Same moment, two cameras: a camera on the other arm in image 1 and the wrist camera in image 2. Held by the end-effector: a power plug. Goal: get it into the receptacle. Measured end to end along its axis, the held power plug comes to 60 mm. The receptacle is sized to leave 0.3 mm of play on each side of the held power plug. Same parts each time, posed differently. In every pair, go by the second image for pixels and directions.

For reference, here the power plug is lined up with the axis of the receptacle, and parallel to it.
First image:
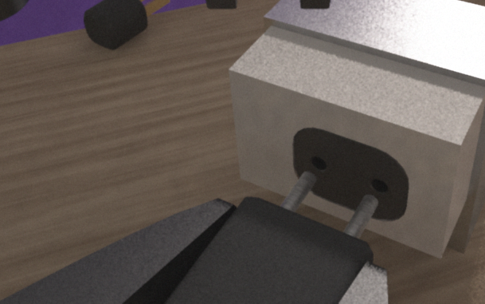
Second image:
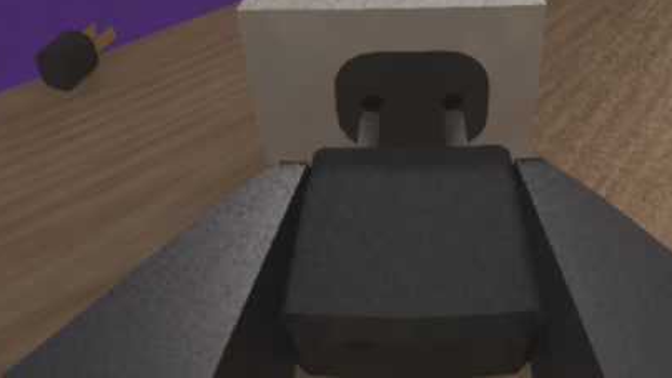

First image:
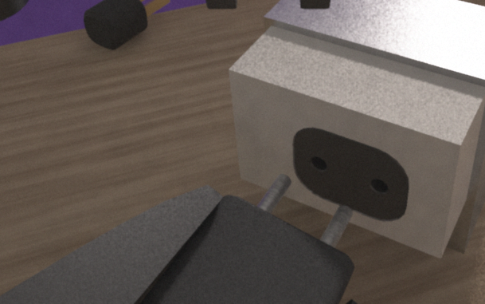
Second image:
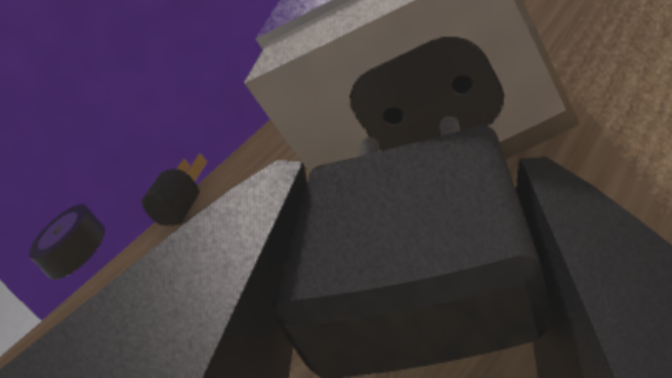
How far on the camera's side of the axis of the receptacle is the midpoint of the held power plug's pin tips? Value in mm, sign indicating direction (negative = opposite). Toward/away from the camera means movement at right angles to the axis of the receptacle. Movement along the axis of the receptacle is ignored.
-2
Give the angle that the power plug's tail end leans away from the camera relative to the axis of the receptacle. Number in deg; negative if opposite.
-6
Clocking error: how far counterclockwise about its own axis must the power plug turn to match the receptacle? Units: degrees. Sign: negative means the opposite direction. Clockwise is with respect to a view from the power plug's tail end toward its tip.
12

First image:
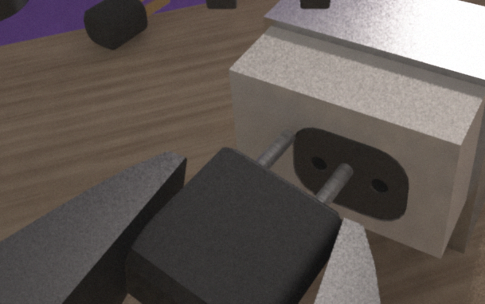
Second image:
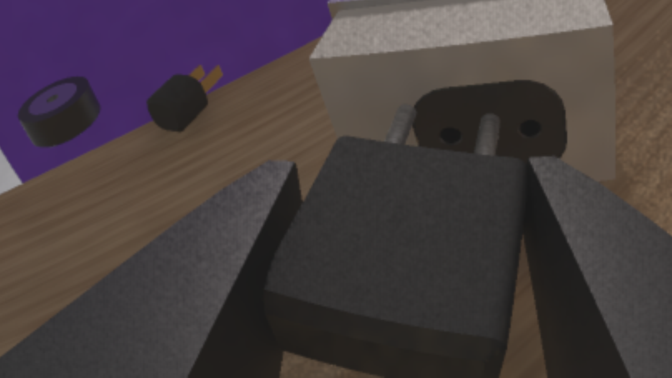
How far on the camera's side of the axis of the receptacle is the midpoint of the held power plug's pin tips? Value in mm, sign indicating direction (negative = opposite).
7
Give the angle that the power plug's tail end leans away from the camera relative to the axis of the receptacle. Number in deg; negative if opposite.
1
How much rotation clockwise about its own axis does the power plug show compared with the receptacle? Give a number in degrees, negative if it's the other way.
11

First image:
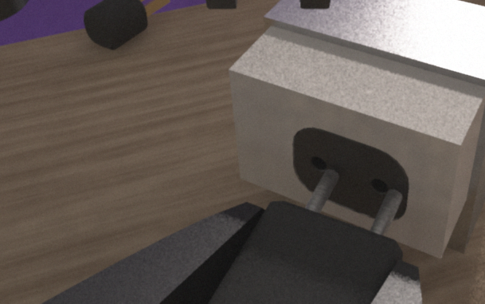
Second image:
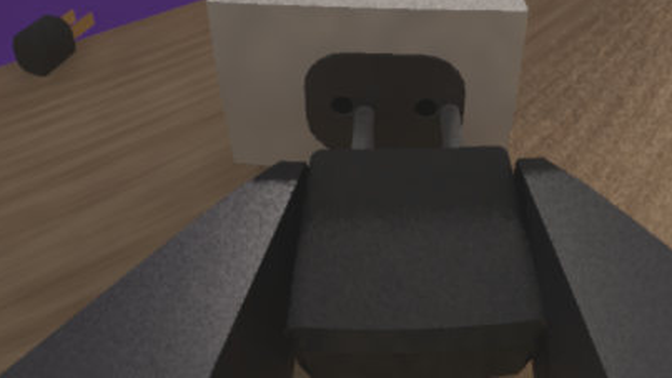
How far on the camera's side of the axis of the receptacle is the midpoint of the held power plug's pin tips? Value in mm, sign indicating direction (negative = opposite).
0
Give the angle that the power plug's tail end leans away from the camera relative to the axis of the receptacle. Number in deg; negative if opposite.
4
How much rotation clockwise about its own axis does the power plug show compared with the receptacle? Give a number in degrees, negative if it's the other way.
-1
